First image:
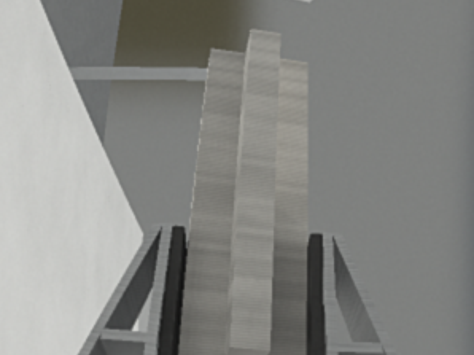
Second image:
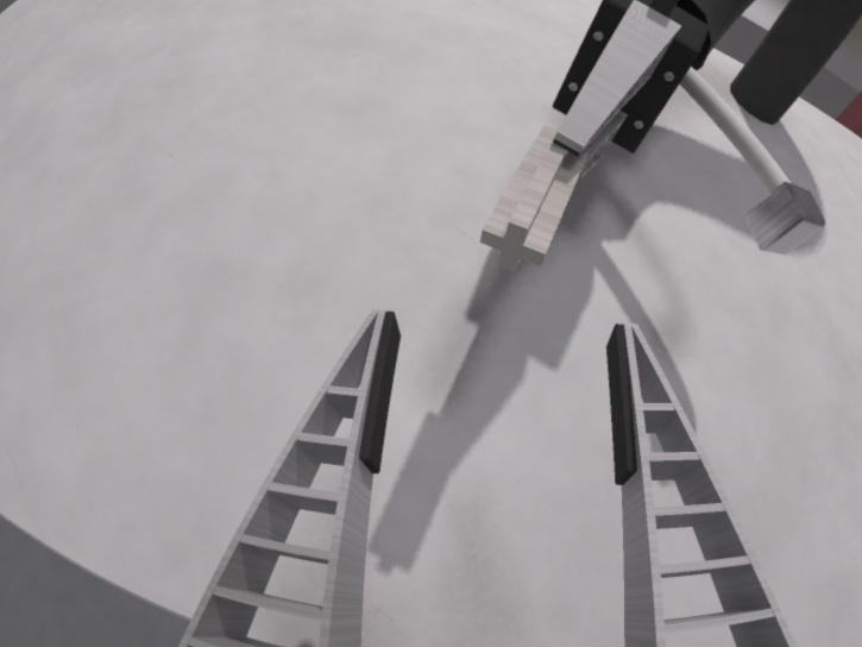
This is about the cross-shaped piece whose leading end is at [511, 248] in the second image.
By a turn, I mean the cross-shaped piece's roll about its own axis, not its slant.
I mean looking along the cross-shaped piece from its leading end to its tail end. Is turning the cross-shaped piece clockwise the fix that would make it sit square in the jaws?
Yes
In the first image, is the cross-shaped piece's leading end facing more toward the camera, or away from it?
Away
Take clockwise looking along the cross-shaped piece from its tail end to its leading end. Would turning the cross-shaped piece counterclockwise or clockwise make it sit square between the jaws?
Counterclockwise
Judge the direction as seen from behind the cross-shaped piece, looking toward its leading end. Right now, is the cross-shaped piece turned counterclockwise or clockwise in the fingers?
Clockwise
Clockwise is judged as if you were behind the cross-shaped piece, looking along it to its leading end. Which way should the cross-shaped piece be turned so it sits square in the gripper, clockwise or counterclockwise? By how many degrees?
Counterclockwise, 7°
